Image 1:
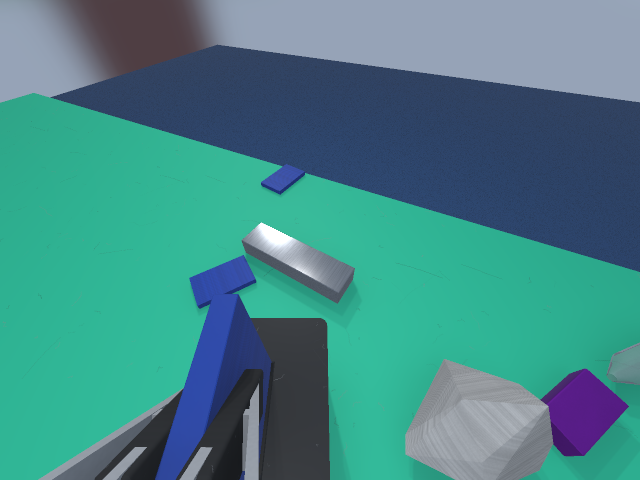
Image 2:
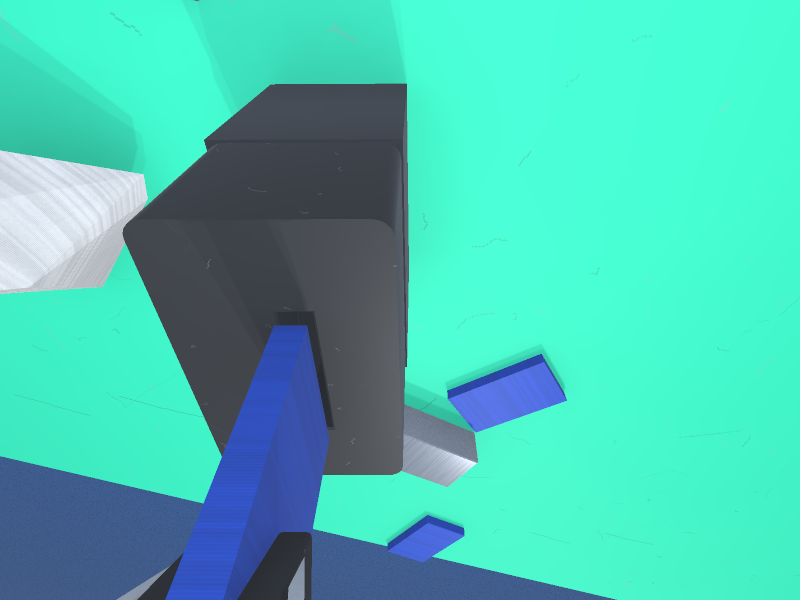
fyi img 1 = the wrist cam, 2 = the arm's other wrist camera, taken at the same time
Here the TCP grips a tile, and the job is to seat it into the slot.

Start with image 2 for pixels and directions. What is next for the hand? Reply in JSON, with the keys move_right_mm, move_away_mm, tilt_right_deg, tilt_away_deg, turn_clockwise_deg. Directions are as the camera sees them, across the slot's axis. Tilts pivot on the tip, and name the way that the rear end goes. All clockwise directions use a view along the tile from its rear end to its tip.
{"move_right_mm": 0.0, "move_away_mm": 0.2, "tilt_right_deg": 0, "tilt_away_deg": 0, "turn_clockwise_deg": 0}
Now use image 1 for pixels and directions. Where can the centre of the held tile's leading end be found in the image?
(256, 412)
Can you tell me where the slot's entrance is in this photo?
(258, 413)
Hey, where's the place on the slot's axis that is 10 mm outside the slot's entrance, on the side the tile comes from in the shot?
(253, 409)
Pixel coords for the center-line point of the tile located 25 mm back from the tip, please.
(241, 401)
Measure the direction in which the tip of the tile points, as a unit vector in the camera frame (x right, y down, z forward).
[0.00, 0.66, 0.75]
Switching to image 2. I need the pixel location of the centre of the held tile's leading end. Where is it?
(305, 388)
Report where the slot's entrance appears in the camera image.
(307, 377)
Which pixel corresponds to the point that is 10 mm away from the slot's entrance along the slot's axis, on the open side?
(298, 412)
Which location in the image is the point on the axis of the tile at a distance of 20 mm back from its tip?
(283, 470)
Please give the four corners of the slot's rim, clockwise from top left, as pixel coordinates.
(276, 313), (311, 313), (332, 428), (304, 428)
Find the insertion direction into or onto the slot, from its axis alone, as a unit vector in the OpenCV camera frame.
[0.00, -0.61, 0.80]
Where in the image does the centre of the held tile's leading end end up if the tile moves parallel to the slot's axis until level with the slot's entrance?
(307, 376)
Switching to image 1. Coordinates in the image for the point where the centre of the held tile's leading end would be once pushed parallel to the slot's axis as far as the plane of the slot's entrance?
(258, 413)
